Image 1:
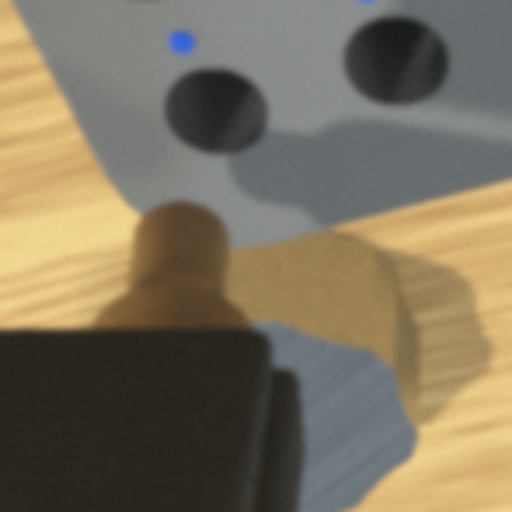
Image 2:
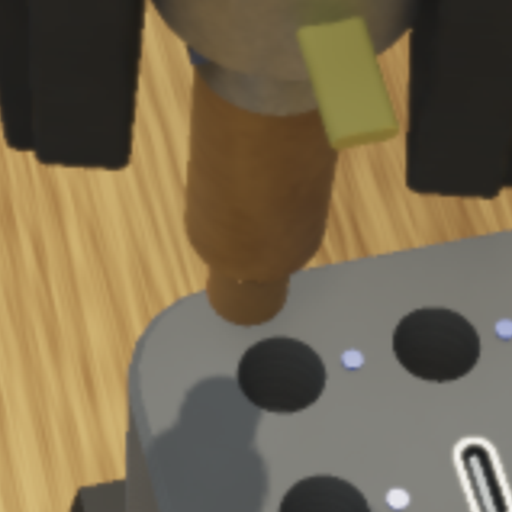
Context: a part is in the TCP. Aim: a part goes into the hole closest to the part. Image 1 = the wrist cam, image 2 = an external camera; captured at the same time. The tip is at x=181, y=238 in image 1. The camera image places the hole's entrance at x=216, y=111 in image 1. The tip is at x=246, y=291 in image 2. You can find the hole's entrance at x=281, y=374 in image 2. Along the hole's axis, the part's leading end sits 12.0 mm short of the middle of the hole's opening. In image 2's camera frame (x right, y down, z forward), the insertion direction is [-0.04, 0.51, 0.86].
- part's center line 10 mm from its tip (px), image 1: x=175, y=317
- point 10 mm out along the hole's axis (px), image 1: x=201, y=181
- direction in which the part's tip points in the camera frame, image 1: [-0.09, -0.56, 0.82]
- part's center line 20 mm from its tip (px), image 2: x=259, y=186
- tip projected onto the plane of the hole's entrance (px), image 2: x=240, y=357
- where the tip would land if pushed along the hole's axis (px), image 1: x=200, y=153

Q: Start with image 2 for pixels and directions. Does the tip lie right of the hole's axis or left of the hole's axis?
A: left

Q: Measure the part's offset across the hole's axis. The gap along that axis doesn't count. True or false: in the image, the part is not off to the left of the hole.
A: False

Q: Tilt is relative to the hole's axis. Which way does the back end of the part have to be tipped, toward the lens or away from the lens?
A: Away from the lens

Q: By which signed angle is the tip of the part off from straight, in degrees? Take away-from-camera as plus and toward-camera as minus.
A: +5°

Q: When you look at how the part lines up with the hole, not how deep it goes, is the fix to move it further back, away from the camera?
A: No

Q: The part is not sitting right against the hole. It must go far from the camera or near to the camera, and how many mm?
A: Near to the camera, by 1.5 mm.

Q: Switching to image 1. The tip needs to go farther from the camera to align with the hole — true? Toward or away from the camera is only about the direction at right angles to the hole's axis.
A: no
